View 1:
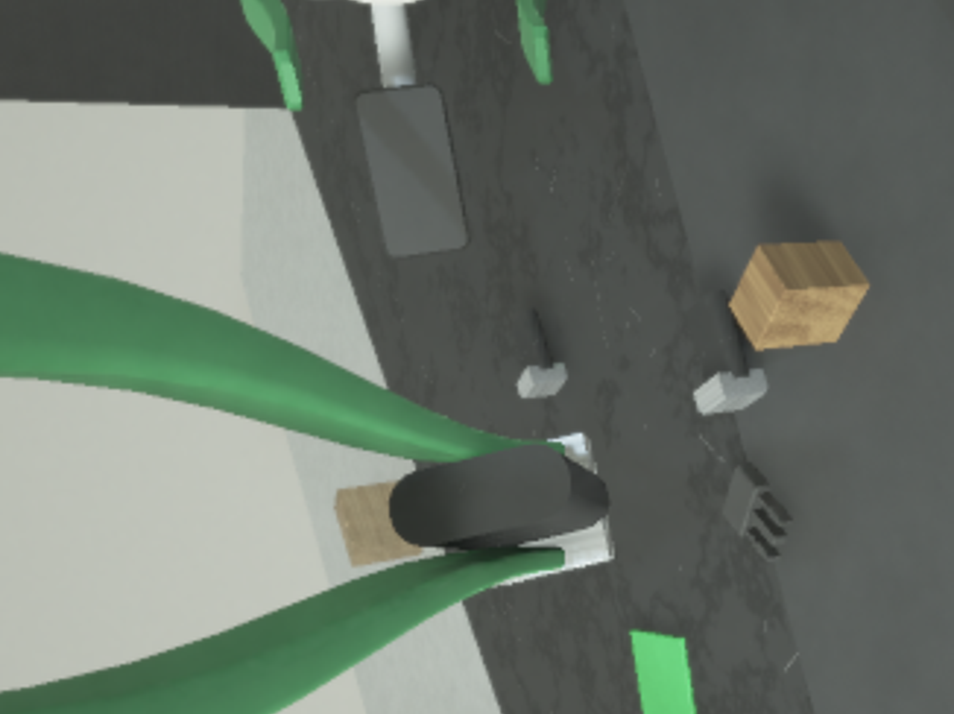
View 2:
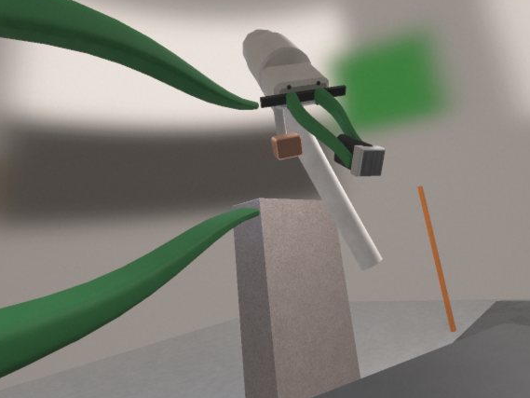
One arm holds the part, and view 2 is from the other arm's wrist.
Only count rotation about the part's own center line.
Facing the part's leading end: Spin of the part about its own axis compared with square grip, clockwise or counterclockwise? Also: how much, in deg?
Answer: 13 degrees clockwise
